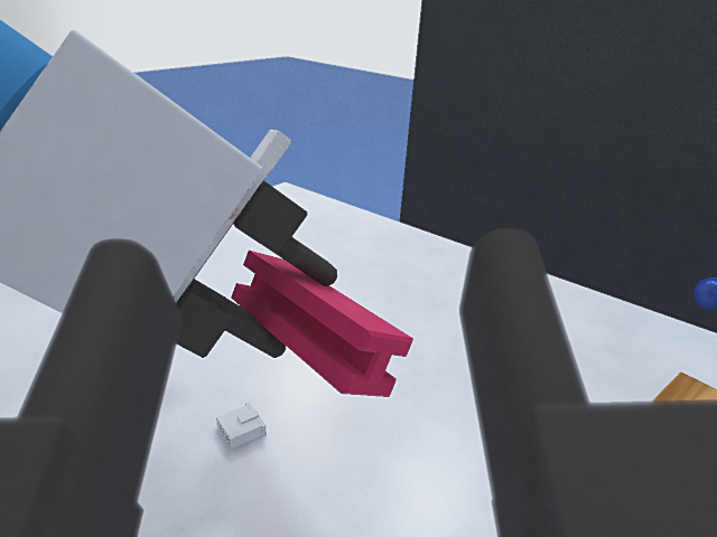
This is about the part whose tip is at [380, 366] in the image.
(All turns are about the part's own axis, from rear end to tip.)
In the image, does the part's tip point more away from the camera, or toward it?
toward

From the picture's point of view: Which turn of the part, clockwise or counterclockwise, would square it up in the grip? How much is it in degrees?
14° clockwise

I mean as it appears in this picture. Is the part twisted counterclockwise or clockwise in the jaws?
counterclockwise
